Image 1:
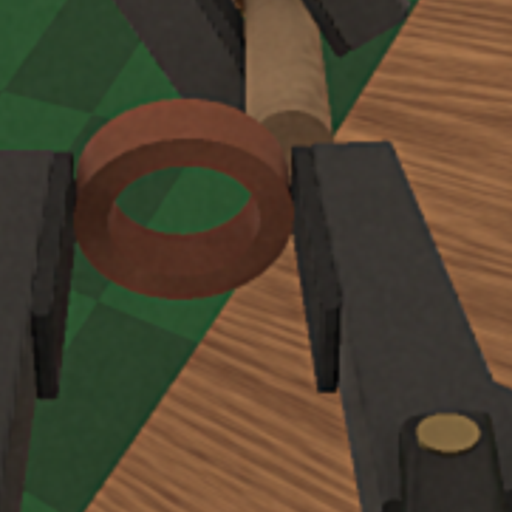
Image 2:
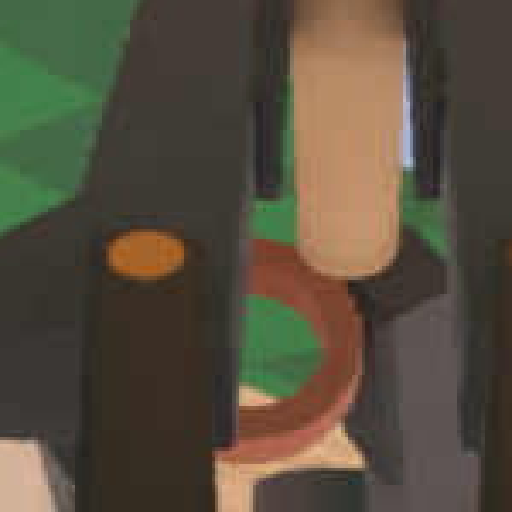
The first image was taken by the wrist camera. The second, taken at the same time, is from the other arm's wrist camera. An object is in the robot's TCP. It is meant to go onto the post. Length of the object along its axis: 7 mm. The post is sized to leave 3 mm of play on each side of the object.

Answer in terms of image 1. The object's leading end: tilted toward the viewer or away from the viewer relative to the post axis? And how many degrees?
Toward, 11 degrees
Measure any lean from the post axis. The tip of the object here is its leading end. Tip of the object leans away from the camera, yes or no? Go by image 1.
No
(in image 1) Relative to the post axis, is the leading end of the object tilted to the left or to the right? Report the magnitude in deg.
Left, 3 degrees
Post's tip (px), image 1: (290, 148)
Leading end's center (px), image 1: (182, 181)
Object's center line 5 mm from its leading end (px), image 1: (183, 211)
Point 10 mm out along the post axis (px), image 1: (293, 193)
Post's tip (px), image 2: (348, 240)
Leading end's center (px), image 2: (245, 334)
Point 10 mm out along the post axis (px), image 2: (348, 299)
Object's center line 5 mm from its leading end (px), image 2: (245, 354)
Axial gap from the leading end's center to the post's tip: 7.3 mm
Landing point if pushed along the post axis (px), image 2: (242, 291)
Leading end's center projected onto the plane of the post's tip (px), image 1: (184, 148)
